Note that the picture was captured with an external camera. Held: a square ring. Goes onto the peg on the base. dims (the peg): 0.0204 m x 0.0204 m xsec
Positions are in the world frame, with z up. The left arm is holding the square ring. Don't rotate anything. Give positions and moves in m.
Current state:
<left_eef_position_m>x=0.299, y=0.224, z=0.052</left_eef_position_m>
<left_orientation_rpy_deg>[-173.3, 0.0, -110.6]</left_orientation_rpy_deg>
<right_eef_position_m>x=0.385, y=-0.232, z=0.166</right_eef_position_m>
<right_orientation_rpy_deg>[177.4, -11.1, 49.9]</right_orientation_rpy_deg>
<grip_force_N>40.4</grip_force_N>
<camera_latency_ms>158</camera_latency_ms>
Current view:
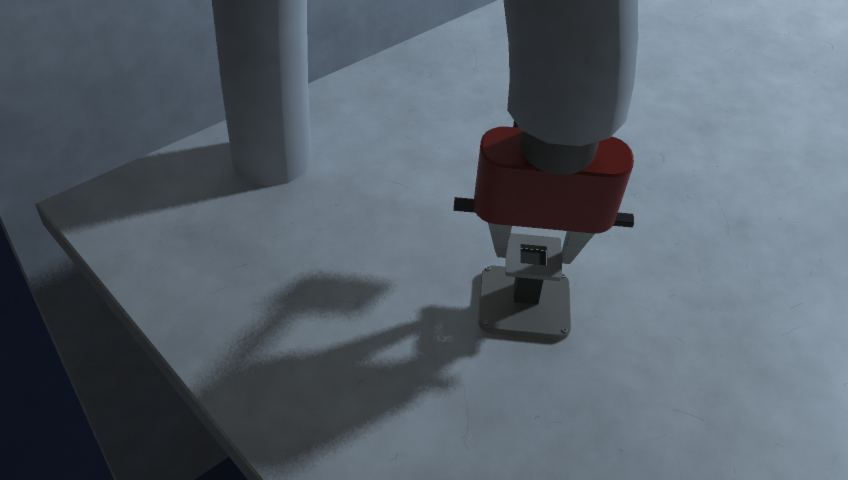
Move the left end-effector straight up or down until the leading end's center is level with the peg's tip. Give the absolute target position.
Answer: x=0.299, y=0.224, z=0.052
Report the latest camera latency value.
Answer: 158 ms
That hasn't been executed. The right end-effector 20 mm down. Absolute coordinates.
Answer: x=0.385, y=-0.232, z=0.146
